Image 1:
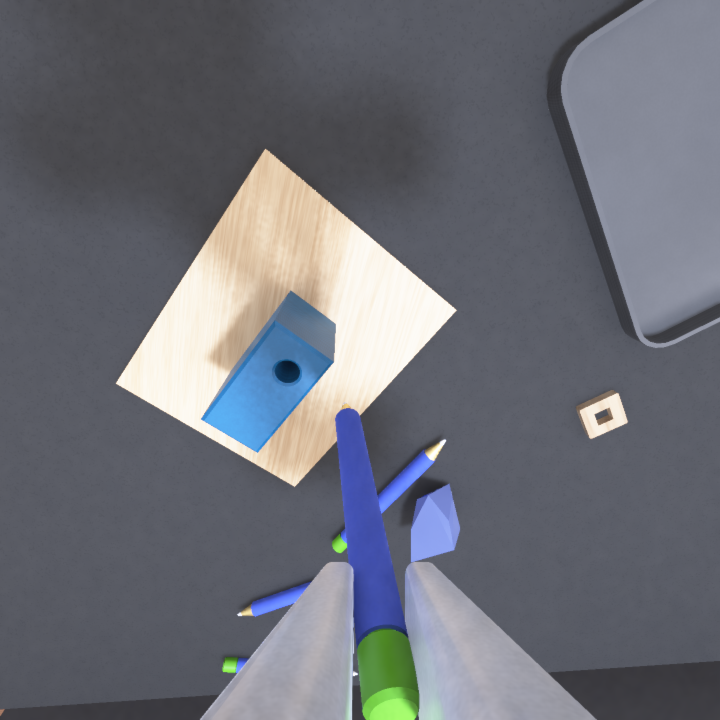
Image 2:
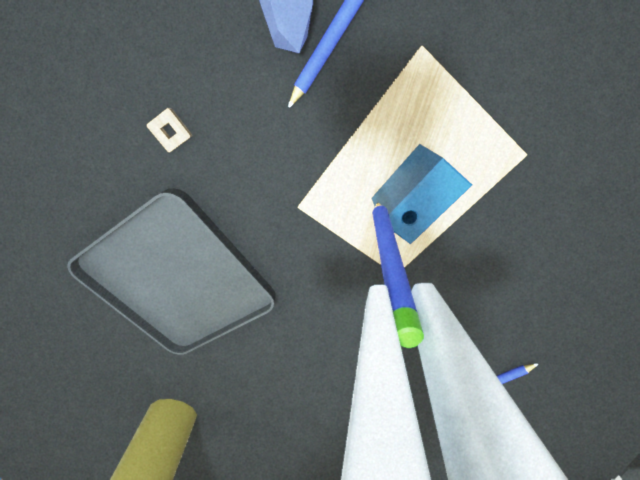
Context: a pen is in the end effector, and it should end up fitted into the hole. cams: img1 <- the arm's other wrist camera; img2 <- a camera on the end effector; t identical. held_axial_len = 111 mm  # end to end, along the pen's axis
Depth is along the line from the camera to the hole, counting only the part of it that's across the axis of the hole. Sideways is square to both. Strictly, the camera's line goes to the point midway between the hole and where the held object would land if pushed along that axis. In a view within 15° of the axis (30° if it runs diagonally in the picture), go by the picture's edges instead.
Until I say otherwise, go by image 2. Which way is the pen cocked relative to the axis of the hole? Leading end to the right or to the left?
Right
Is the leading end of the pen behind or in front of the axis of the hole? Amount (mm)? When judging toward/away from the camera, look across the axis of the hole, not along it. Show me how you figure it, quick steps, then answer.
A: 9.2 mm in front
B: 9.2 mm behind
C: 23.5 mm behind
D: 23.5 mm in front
Image 2: leading end at (377, 203), hole at (410, 218)
Image 1: leading end at (345, 402), hole at (287, 373)
Let g be the gap along the axis, d the offset away from image 2's camera, and s the offset to the right in image 2
s ≈ -13.8 mm
In image 2 it looks -19.8 mm out along the axis: 0.49 g + 0.87 d + 0.06 s = -19.8
In image 1 it looks 5.2 mm out along the axis: 0.44 g - 0.57 d + 0.69 s = 5.2
Solving: g = 3.0 mm, d = -23.5 mm
Final answer: D
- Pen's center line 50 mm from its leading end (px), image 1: (356, 475)
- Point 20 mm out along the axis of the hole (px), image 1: (279, 396)
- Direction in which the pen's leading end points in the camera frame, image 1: [-0.11, -0.34, 0.93]
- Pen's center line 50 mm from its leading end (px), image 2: (387, 242)
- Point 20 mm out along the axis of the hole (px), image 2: (418, 231)
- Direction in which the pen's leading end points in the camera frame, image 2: [0.08, -0.52, 0.85]
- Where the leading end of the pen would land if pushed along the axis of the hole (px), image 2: (377, 201)
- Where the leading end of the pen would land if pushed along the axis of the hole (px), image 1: (345, 399)
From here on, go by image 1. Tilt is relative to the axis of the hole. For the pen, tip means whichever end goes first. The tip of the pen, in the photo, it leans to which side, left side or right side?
left
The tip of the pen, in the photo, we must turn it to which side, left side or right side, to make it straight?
right
